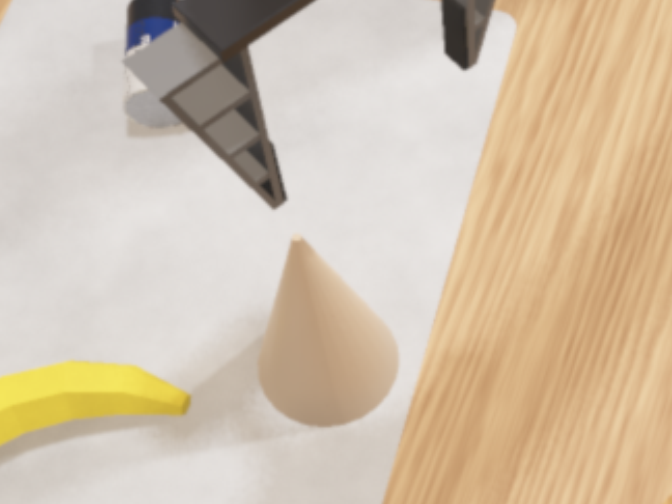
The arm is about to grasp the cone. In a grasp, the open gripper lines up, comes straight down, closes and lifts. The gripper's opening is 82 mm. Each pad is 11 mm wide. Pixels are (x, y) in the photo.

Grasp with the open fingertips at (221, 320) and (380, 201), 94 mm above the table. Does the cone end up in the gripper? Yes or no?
Yes
